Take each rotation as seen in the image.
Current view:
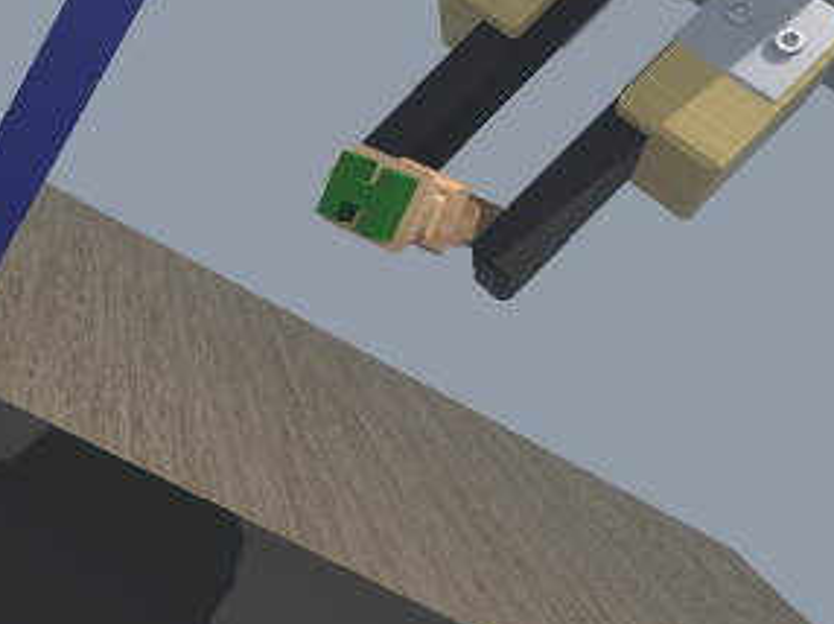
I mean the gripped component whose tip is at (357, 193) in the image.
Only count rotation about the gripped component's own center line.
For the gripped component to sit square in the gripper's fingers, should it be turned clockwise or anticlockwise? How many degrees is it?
15° clockwise
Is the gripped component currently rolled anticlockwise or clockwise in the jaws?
Anticlockwise
